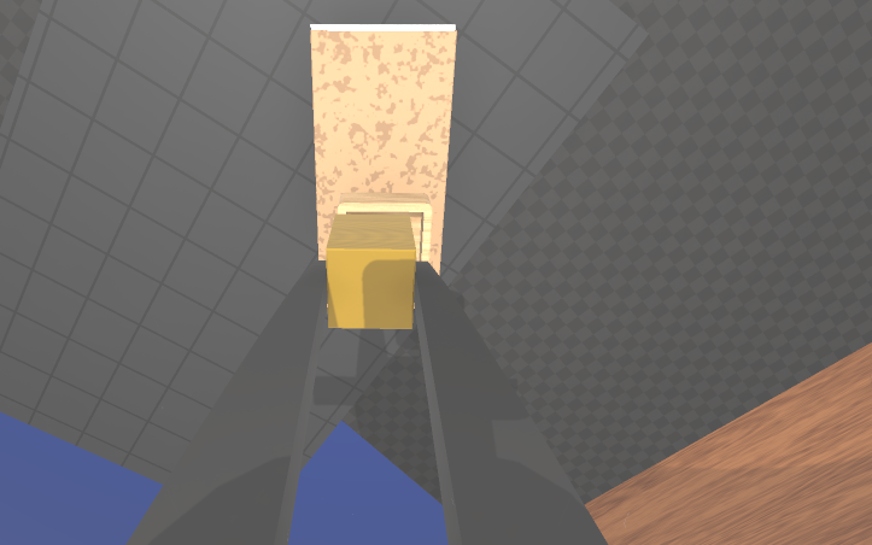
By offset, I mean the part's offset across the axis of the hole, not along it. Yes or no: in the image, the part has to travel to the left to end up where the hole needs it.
No
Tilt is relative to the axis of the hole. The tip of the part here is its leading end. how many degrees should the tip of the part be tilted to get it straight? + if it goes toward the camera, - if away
+2°
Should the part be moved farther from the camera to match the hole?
Yes
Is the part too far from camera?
No
